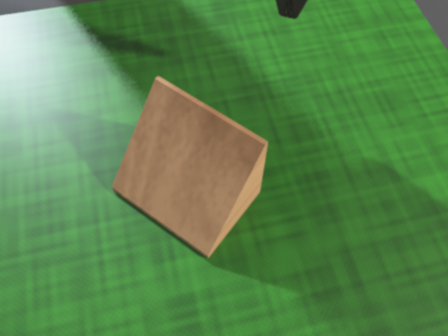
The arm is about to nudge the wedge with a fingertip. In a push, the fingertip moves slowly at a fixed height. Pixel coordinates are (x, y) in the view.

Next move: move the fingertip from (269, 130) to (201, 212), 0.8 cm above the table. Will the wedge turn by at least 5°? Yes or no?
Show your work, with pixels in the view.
In the view, it goes mostly down.
The center of mass is at (192, 166). Projected to the push's height, it's at (193, 173).
The push's line passes right of the center of mass.
Pushing down, right of the center of mass, turns it clockwise.
Answer: Yes
